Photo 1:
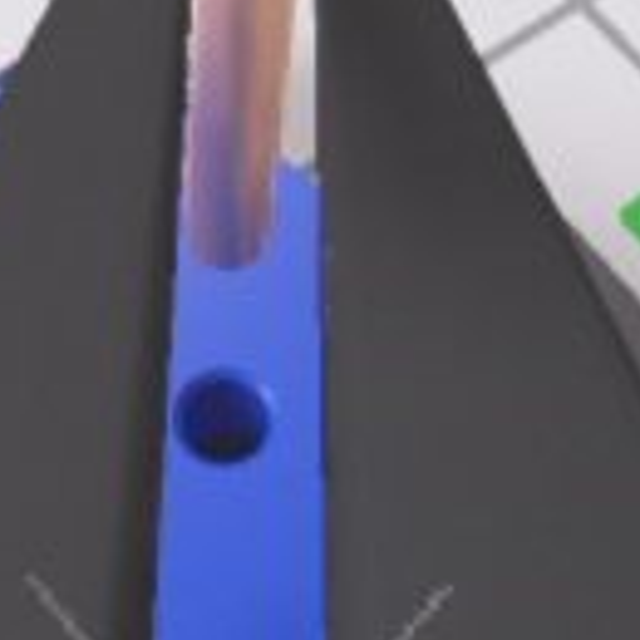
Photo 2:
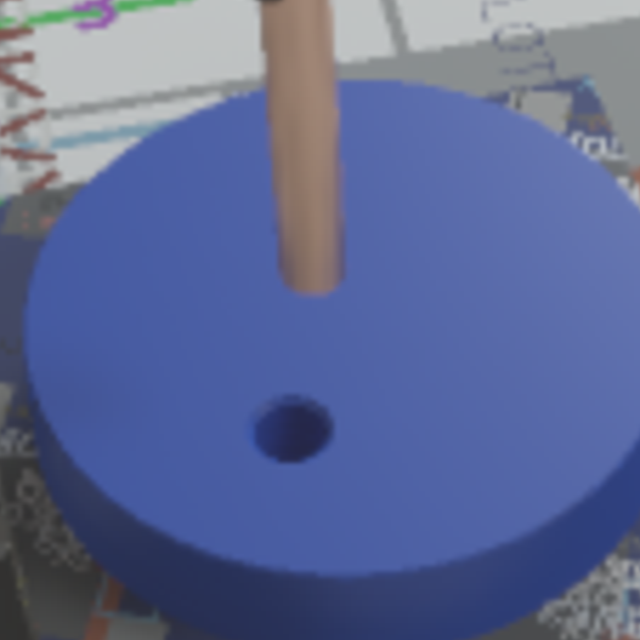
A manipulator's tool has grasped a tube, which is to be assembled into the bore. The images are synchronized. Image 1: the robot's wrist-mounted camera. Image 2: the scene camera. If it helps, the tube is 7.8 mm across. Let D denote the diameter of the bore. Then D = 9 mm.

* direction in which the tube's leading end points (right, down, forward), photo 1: [-0.05, 0.62, 0.78]
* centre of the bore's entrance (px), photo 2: [290, 429]
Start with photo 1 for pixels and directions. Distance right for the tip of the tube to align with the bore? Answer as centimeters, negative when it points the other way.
0.00
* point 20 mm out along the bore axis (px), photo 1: [226, 326]
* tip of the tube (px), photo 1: [226, 231]
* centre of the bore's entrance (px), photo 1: [225, 417]
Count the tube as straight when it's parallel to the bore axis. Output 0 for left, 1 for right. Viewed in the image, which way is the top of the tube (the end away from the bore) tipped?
1
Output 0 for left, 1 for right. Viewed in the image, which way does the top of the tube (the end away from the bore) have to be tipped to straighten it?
0
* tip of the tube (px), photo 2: [312, 269]
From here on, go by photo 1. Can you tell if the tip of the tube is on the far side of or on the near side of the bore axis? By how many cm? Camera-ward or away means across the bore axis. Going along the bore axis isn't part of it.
0.40 cm to the far side
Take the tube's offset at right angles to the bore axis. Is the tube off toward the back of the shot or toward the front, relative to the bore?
Toward the back
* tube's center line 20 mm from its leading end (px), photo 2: [305, 152]
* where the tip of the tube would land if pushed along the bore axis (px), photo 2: [320, 439]
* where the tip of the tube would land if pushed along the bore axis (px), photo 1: [225, 380]
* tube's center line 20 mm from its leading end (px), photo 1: [236, 112]
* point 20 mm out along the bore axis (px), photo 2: [284, 320]
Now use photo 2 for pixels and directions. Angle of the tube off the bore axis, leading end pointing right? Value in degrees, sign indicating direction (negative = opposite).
1
